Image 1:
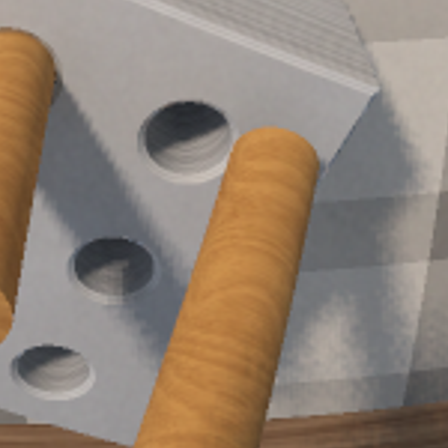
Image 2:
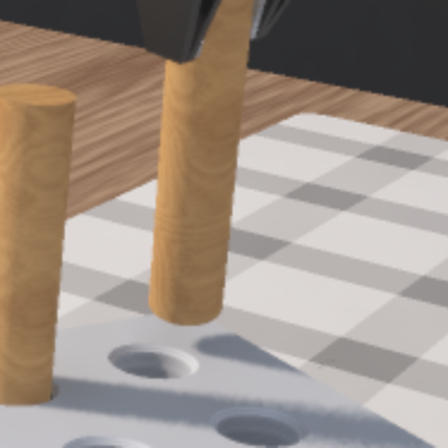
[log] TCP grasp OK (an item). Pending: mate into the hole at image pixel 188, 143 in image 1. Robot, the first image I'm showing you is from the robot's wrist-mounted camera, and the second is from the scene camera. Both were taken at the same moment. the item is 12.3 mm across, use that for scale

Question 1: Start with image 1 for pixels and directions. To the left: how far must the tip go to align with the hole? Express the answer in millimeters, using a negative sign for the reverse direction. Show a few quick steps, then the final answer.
Tip at (274, 161), hole at (188, 143)
Gap along the axis ≈ 6.5 mm
Pushed straight in, it lands at (269, 135)
Its miss has a component of 81.3 px to the right
Scale that way ≈ 7.07 px/mm
Offset = 81.3 / 7.07 = 11.5 mm
So: 11.5
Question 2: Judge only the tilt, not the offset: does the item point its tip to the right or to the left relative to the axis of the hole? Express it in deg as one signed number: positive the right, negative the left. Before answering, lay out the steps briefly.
Tip at (274, 161)
30 mm back along its center line: (230, 330)
If it were straight, that would be at (304, 314)
The difference has a component of 75.6 px to the left
At about 9.02 px/mm, that's 75.6 / 9.02 = 8.4 mm
Its back end leans asin(8.4 / 30) = 16° that way, so its tip points to the right
So: 16
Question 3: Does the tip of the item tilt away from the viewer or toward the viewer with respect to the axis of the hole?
toward
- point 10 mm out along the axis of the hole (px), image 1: (191, 184)
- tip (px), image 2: (185, 303)
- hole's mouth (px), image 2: (153, 360)
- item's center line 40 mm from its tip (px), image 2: (203, 96)
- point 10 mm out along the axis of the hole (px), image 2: (159, 303)
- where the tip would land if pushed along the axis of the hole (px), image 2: (181, 339)
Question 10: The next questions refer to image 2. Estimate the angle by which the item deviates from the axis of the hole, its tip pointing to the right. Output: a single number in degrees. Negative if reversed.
1
